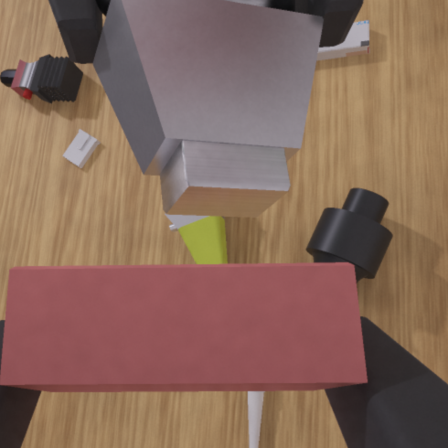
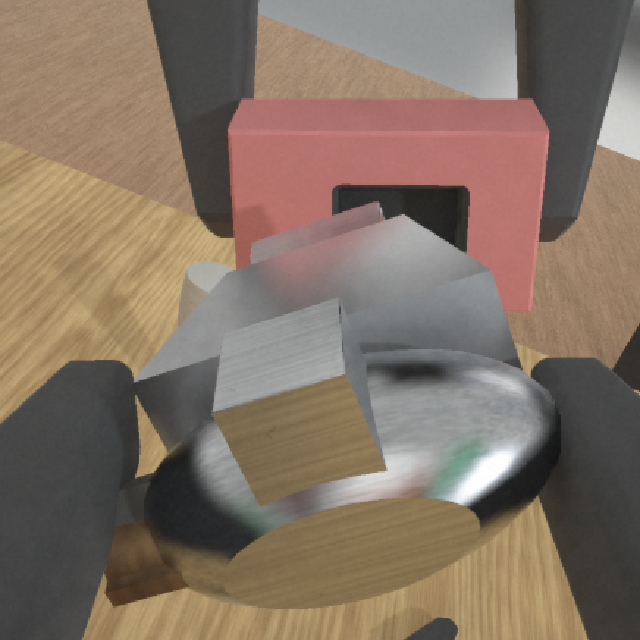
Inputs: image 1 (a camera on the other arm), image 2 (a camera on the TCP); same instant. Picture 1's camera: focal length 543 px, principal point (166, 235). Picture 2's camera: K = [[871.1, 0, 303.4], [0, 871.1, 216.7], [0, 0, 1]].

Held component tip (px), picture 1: (225, 203)
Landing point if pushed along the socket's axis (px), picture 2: (333, 214)
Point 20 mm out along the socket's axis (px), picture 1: (166, 177)
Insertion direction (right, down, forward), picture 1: [0.00, 0.95, -0.31]
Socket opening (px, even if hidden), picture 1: (166, 288)
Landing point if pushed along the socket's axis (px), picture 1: (229, 284)
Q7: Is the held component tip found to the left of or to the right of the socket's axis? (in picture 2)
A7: Left
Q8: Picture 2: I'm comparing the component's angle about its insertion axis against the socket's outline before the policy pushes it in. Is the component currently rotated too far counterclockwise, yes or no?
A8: Yes.
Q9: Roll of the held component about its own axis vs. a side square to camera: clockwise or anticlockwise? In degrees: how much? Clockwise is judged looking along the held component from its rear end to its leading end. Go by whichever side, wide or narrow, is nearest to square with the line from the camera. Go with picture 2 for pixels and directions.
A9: Anticlockwise, 16°
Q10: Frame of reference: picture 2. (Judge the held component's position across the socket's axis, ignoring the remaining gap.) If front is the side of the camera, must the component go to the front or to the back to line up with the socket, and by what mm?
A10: To the back, 2 mm.
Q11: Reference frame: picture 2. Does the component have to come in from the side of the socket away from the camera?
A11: No
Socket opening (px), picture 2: (399, 229)
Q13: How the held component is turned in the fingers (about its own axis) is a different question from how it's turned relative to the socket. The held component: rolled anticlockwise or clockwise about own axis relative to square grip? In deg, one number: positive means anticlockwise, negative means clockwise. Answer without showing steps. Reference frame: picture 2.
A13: +19
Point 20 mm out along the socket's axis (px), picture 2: (402, 294)
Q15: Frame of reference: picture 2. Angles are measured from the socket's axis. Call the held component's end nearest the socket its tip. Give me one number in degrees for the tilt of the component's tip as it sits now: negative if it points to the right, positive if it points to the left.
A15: +5°
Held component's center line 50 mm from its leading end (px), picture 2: (347, 529)
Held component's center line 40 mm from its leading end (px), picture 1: (200, 11)
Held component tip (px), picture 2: (329, 257)
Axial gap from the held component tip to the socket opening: 14 mm
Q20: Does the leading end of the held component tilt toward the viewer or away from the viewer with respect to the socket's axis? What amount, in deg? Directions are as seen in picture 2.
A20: Toward, 1°
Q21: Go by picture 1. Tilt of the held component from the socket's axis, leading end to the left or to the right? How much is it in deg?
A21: Right, 5°
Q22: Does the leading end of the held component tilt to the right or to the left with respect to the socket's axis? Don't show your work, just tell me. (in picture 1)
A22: Right
